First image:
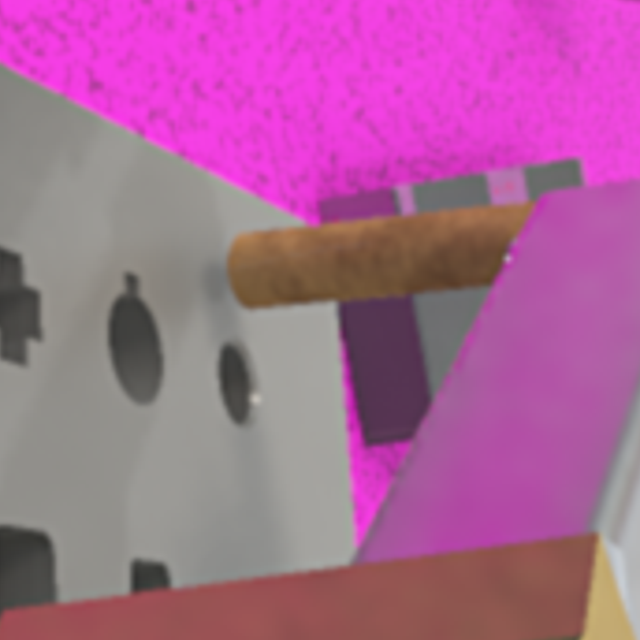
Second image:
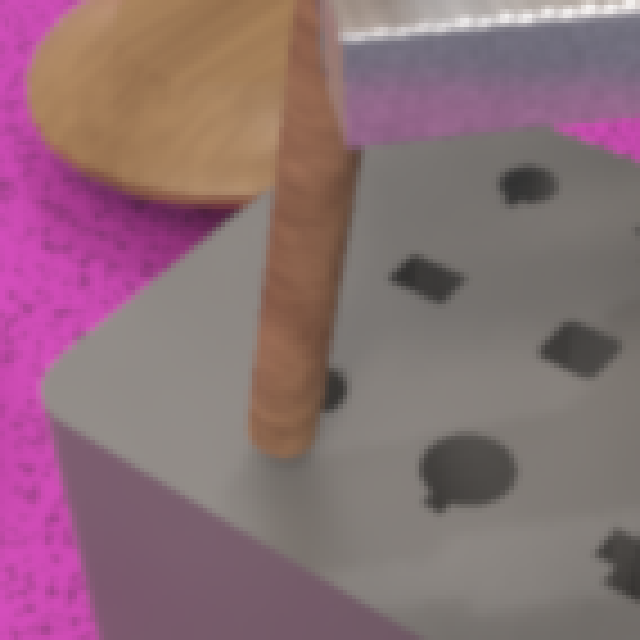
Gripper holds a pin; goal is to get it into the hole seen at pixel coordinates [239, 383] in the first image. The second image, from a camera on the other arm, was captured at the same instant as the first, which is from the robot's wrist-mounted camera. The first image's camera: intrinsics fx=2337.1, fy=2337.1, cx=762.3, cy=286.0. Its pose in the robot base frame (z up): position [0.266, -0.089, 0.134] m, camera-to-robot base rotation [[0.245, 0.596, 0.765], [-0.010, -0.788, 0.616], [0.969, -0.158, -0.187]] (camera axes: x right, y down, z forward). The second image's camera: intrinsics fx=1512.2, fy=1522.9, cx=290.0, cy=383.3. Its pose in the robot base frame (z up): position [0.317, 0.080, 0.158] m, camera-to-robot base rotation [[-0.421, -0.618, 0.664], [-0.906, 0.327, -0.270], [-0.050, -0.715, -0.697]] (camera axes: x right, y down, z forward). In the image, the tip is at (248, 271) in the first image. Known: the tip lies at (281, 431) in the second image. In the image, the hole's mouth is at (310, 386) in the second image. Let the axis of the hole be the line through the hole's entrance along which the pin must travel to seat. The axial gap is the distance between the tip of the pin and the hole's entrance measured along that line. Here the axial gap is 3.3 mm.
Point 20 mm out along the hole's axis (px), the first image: (446, 349)
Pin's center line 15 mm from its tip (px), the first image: (397, 255)
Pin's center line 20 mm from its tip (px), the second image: (302, 276)
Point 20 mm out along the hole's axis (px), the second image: (302, 236)
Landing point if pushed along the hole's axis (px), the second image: (283, 454)
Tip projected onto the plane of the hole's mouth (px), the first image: (213, 277)
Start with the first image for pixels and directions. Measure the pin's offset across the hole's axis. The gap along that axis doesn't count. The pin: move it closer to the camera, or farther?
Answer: Farther
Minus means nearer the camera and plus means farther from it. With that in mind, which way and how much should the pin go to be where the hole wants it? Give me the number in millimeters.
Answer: +2 mm
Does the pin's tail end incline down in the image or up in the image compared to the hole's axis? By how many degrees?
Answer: 3.5° down
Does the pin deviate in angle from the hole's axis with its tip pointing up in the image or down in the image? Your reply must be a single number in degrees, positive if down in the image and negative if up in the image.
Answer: -3.5
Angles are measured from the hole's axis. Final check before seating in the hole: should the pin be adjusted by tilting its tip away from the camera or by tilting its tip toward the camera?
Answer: It should be adjusted by tilting its tip 7.8° toward the camera.
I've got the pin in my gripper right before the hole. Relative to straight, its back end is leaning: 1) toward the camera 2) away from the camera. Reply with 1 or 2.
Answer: 1
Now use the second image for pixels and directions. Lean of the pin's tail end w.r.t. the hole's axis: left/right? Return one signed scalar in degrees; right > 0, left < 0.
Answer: 8.5
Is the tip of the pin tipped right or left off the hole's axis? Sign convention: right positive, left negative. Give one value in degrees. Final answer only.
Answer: -8.5
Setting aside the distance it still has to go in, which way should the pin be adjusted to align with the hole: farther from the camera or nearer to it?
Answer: Farther
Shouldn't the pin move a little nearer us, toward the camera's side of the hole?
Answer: No
